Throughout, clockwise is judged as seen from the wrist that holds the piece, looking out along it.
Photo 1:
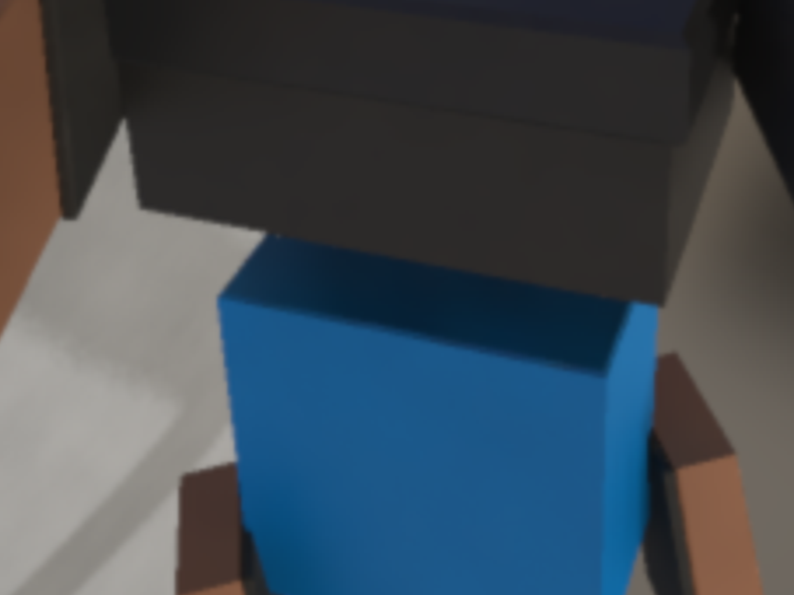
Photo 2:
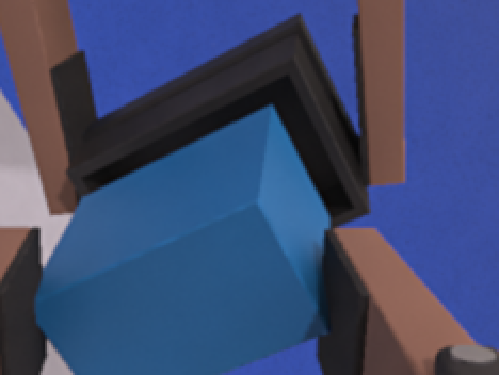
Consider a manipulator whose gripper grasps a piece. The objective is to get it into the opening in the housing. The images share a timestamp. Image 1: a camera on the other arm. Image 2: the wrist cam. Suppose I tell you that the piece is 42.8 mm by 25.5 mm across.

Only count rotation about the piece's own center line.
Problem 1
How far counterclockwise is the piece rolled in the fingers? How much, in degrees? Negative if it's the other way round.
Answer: 30
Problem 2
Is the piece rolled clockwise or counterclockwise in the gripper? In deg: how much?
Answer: Counterclockwise, 30°
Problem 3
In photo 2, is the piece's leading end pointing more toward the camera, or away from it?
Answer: Away
